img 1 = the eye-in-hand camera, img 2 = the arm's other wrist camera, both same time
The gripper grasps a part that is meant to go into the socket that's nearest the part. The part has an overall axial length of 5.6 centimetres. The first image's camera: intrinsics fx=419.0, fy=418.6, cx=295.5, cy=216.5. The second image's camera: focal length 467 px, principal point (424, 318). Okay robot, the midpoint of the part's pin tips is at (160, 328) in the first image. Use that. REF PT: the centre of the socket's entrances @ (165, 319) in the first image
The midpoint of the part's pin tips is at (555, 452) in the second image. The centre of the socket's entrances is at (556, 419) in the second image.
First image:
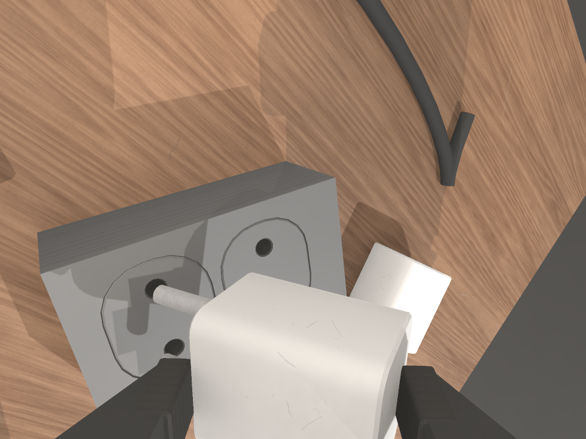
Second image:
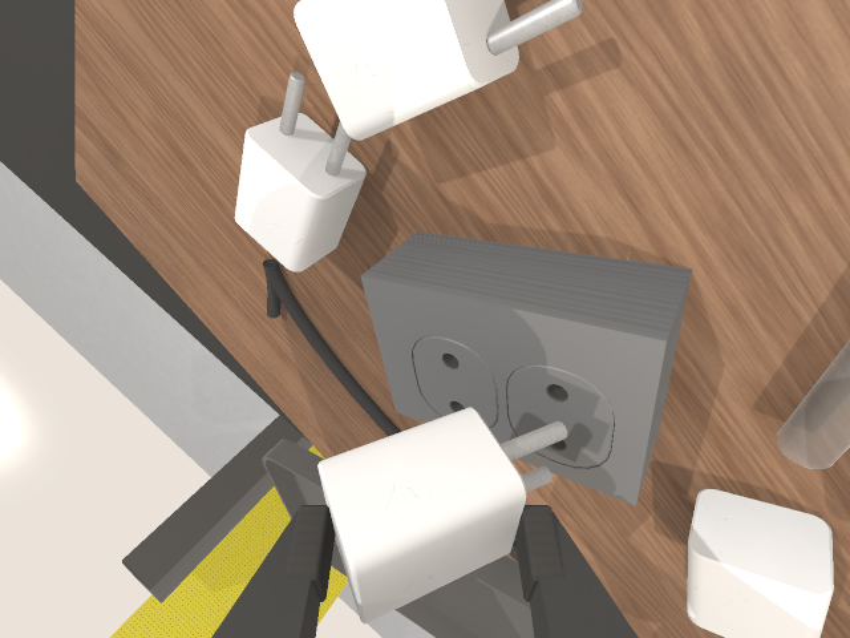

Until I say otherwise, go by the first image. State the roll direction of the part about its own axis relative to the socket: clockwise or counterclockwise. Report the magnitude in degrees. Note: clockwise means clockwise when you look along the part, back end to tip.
10° clockwise
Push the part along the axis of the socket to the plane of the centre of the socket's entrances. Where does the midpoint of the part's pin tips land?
(152, 313)
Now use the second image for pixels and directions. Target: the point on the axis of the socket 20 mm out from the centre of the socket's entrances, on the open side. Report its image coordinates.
(526, 477)
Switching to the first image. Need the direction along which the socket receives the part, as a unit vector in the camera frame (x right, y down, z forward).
[-0.52, -0.27, 0.81]
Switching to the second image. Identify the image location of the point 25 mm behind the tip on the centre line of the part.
(468, 489)
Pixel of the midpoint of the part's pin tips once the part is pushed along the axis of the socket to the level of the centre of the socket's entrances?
(565, 430)
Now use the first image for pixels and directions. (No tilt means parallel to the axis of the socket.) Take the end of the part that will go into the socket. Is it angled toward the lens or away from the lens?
Toward the lens
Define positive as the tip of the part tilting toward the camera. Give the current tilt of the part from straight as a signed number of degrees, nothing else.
13
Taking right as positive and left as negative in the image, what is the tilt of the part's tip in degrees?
-31°
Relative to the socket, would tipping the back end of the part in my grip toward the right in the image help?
No
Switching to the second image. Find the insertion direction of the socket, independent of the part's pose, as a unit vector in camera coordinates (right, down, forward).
[0.54, -0.55, 0.64]
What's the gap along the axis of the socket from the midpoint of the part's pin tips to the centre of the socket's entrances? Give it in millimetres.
7.8 mm
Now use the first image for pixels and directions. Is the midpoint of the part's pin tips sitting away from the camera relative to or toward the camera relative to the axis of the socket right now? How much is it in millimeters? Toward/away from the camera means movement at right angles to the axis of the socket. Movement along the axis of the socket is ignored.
3.5 mm toward
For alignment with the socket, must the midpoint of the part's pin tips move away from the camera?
yes
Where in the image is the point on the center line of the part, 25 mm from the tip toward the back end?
(249, 359)
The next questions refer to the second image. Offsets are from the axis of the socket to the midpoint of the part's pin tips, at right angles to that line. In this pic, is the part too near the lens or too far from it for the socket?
Too far
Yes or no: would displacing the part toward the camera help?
Yes
